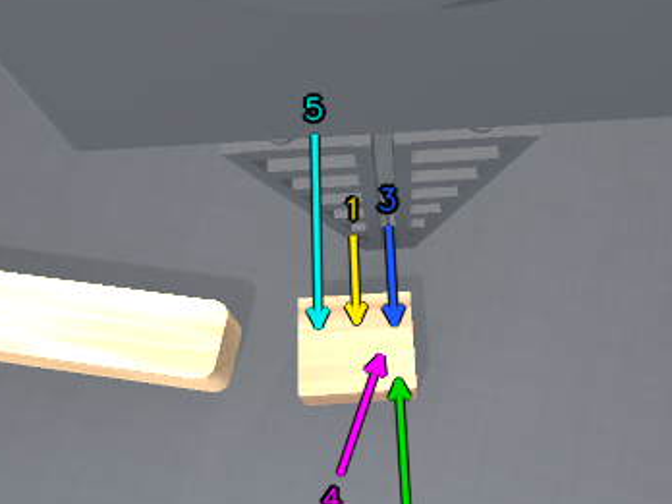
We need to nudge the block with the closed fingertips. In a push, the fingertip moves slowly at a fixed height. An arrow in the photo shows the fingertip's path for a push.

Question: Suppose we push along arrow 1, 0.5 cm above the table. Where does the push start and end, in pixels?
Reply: From [353, 237] to [356, 321]

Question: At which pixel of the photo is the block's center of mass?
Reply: [357, 348]

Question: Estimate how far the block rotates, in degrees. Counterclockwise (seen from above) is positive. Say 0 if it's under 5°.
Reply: 0
